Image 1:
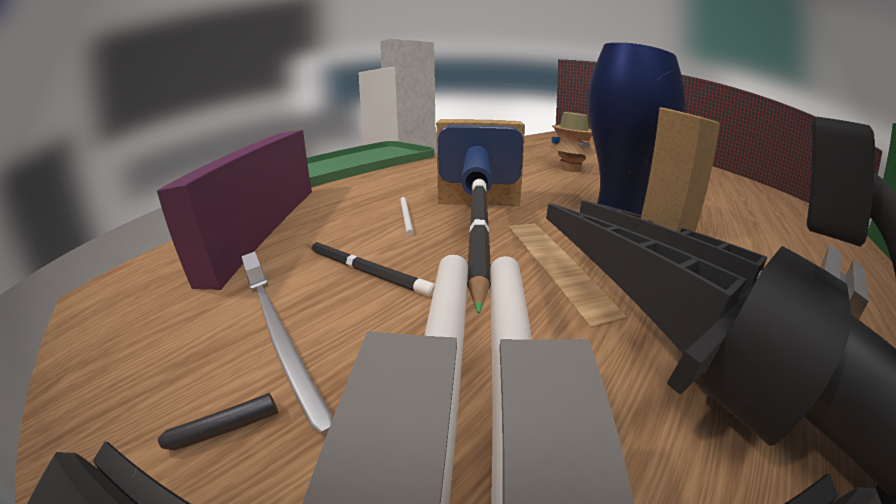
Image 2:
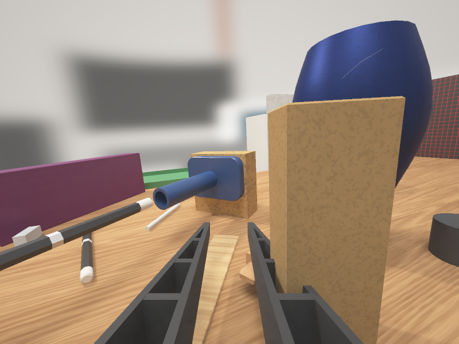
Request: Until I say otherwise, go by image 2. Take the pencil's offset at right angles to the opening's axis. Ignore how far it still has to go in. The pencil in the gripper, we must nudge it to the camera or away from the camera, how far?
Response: Away from the camera, 1.8 mm.
